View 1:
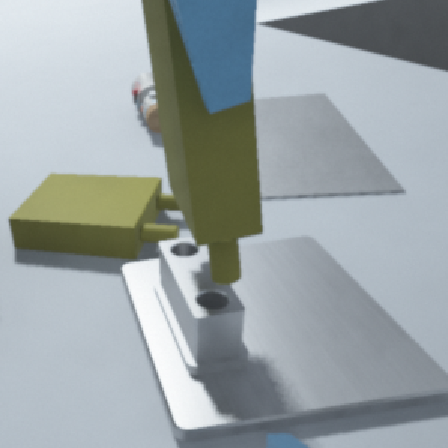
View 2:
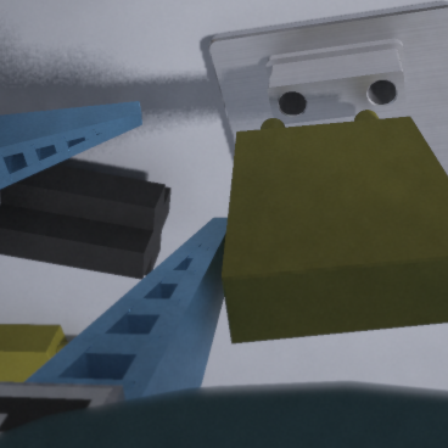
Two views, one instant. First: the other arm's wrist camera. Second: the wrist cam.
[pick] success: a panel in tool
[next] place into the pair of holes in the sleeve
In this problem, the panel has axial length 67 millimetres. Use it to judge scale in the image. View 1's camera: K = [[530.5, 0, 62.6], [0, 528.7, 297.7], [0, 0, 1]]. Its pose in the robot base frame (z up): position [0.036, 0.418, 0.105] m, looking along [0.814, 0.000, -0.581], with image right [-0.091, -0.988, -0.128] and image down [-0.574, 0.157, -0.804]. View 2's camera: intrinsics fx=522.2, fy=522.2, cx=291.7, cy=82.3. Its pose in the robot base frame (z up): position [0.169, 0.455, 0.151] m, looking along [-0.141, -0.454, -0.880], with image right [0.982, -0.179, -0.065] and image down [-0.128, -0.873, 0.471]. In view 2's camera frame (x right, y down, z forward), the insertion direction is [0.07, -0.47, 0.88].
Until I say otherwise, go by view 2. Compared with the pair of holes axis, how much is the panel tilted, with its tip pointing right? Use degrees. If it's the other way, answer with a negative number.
-7

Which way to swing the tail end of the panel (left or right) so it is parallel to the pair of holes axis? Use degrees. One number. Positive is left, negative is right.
7

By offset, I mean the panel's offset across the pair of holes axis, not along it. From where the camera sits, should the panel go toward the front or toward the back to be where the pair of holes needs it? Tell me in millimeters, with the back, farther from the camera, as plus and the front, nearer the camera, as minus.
-3.7 mm

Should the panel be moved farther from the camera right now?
No

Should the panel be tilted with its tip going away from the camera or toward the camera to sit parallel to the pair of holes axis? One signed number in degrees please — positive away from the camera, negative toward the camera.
-7

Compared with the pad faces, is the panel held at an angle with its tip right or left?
Left
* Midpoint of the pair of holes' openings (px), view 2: (336, 98)
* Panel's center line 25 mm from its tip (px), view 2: (330, 169)
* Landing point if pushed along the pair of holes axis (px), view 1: (214, 281)
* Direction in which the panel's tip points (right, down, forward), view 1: [0.24, 0.86, 0.46]
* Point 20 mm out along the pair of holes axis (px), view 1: (199, 209)
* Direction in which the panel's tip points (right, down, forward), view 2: [-0.05, -0.36, 0.93]
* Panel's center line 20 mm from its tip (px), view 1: (206, 185)
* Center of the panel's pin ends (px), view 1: (215, 256)
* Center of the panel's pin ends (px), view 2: (319, 124)
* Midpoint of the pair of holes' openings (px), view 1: (197, 272)
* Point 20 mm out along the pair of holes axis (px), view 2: (337, 137)
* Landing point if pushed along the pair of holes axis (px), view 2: (320, 109)

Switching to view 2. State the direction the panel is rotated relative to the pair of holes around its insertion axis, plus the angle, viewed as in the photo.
clockwise, 6°

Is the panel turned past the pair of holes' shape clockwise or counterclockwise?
clockwise
